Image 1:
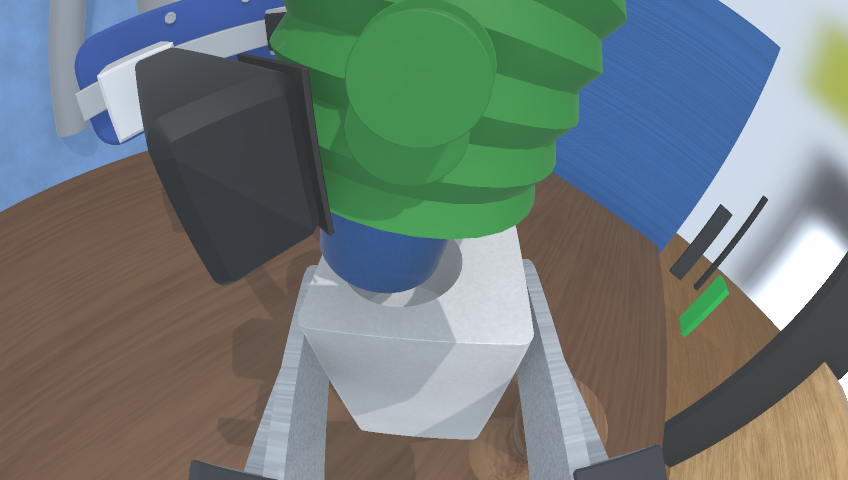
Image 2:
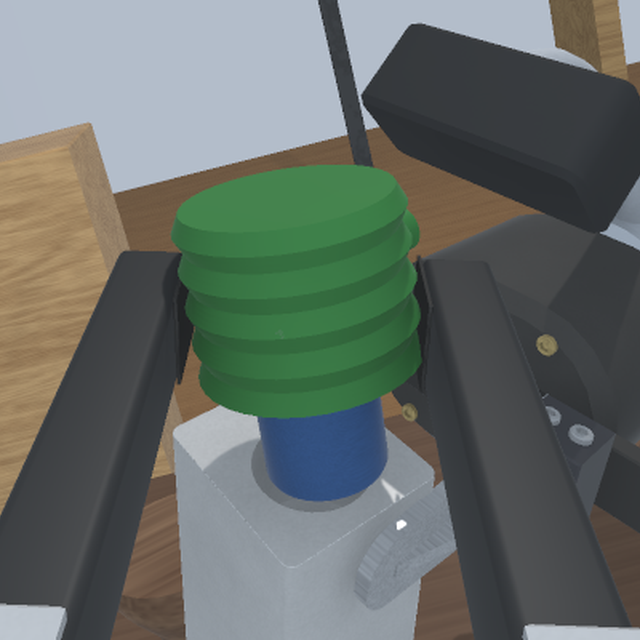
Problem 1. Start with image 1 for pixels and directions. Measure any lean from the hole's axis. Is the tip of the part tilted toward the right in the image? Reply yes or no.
no

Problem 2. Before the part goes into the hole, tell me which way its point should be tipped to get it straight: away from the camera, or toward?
Toward

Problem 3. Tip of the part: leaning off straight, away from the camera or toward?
Away

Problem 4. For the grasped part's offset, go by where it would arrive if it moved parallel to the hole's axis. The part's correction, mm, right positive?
4.3 mm

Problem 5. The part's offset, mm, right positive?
-4.3 mm

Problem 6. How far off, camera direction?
0.6 mm too far from the camera.

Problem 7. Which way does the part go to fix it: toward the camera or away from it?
Toward the camera, 0.6 mm.
